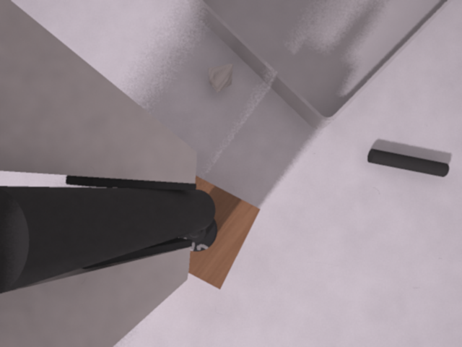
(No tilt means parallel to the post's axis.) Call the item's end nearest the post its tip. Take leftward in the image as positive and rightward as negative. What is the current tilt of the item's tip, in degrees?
-18°
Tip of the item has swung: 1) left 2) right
2
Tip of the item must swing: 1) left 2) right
1
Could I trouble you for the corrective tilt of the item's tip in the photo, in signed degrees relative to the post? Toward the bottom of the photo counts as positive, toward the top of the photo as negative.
+5°
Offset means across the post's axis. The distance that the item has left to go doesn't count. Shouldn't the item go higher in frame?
No
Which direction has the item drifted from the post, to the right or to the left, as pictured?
It has drifted to the right.
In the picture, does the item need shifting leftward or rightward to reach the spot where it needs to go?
It needs shifting leftward.
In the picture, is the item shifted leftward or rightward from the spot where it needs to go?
It's shifted rightward.
